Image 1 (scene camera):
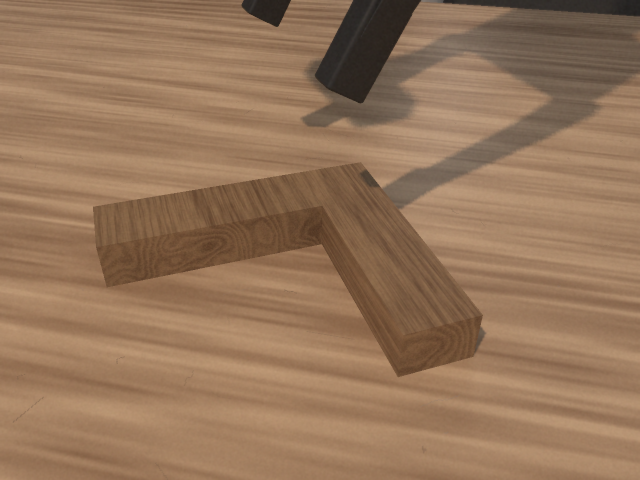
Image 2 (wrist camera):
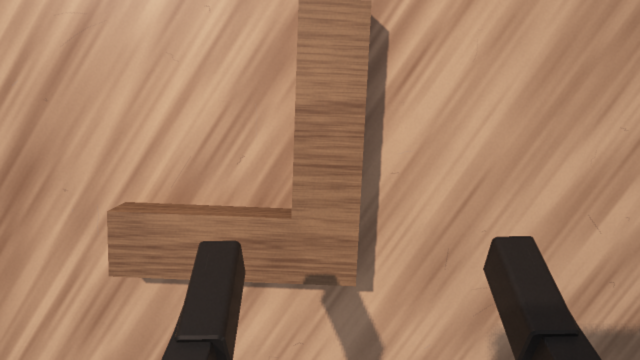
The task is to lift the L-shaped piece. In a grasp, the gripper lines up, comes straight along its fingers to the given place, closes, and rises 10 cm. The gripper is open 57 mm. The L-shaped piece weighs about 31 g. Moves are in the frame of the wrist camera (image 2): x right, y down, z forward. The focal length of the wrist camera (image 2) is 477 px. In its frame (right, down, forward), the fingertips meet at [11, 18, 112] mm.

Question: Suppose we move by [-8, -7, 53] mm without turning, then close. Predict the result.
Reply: A finger hits the L-shaped piece on the way in.
